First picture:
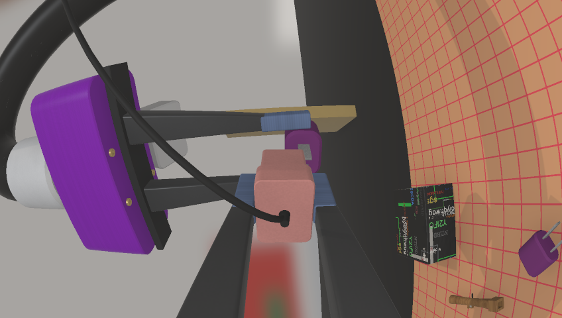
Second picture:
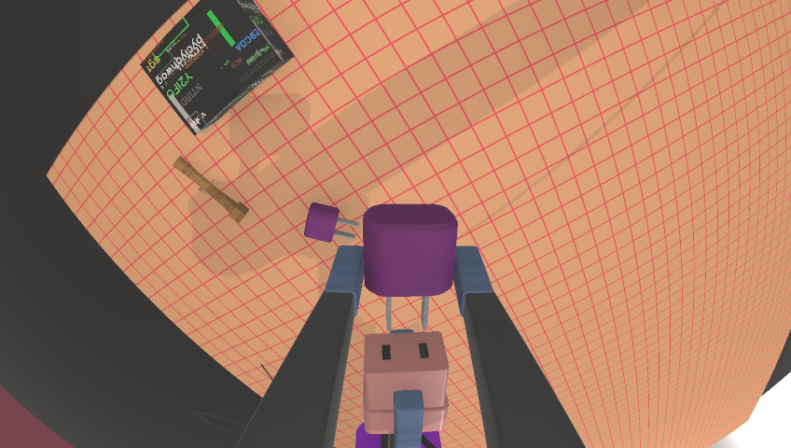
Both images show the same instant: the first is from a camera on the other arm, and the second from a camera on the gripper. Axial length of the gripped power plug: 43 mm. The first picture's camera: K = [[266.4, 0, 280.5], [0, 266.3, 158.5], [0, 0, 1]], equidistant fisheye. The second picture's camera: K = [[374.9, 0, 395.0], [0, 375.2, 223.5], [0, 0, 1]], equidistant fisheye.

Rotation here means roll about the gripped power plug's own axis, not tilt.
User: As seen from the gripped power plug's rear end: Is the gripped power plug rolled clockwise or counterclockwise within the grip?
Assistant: counterclockwise
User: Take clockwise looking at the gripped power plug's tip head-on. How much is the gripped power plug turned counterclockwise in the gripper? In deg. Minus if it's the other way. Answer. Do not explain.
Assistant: -4.1
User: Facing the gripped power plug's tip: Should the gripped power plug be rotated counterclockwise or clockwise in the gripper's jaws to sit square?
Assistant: counterclockwise
